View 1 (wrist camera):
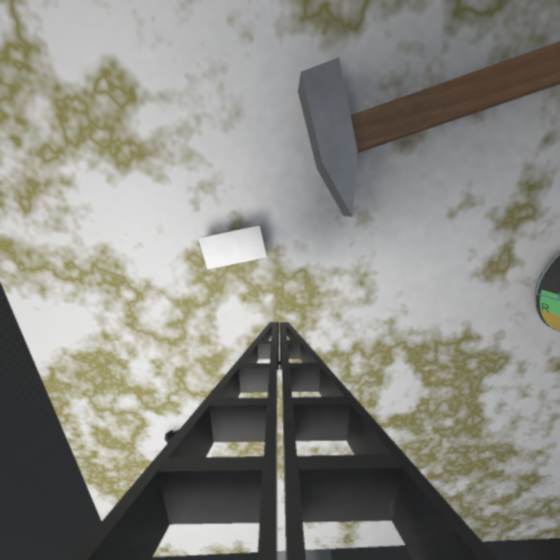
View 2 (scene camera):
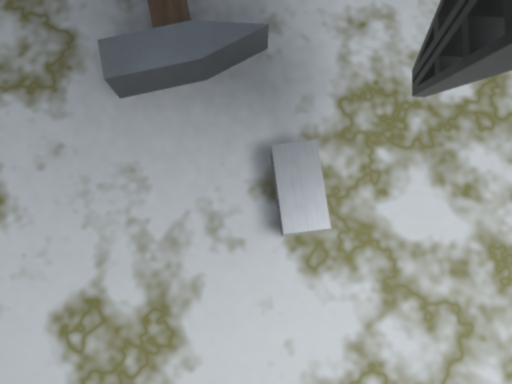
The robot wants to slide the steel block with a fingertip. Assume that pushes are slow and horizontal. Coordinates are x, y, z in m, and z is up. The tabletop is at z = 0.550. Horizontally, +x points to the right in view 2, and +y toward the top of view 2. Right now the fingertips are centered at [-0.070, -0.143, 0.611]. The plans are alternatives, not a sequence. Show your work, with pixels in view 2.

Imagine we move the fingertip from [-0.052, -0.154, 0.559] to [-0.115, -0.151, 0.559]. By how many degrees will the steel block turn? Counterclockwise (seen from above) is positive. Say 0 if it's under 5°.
Center of mass: [298, 189]
Path: [411, 152] to [285, 147]
Looking along the push, its line passes 0.021 m right of the center of mass.
Pushing on the right turns it counterclockwise.
Answer: 36

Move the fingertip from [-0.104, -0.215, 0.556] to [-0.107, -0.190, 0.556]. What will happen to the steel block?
Center of mass: [298, 189]
Path: [310, 279] to [302, 225]
The line of the push goes through the center of mass.
That leaves almost no lever to turn it.
Answer: It slides along with almost no turn.
